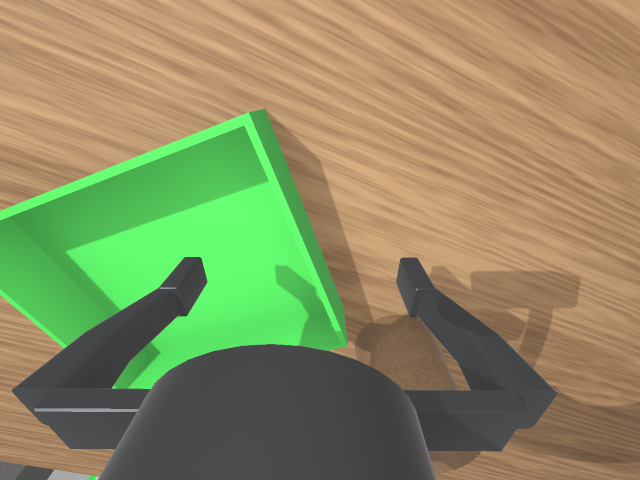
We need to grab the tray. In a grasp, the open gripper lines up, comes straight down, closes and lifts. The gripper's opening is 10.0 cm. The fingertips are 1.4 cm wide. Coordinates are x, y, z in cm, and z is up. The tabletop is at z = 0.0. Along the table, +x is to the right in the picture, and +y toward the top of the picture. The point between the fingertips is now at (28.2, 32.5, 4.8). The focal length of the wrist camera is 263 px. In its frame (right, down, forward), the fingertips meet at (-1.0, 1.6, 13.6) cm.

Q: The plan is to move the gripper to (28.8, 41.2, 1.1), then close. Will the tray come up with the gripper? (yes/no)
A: no
